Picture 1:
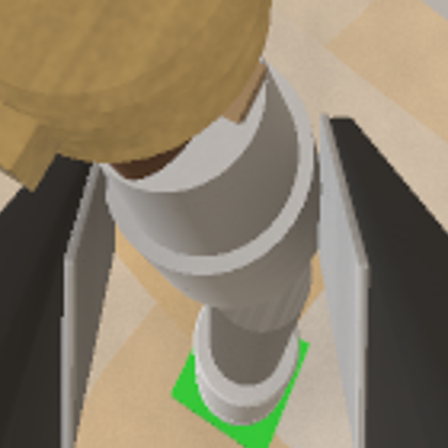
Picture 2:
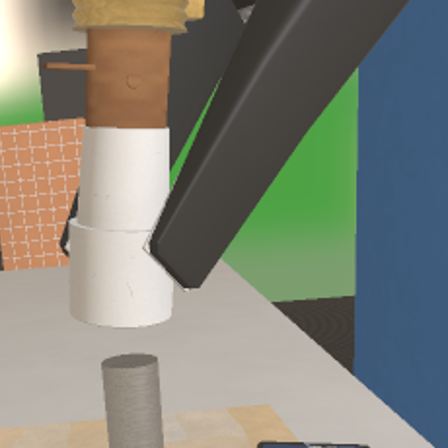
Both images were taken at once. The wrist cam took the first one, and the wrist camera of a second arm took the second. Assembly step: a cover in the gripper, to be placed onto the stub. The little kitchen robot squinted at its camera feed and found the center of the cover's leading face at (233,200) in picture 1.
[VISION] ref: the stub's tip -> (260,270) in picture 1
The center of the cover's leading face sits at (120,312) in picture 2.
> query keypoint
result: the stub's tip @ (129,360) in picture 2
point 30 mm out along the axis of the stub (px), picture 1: (270,216)
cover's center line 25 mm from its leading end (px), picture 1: (200,141)
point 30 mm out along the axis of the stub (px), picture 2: (119,241)
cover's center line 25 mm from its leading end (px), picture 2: (123,205)
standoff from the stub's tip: 13.9 mm
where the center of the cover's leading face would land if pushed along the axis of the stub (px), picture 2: (124,368)
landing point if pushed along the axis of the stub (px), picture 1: (232,226)
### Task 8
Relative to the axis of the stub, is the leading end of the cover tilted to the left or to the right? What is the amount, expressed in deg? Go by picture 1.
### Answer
9 deg right
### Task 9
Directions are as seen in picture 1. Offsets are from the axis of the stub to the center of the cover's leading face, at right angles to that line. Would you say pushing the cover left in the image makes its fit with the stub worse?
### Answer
Yes
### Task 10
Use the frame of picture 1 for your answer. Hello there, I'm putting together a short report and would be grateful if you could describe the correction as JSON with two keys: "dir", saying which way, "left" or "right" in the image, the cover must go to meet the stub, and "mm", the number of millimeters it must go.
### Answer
{"dir": "right", "mm": 3.9}
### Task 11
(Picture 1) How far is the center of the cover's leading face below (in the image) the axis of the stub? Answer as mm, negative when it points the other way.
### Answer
-5.5
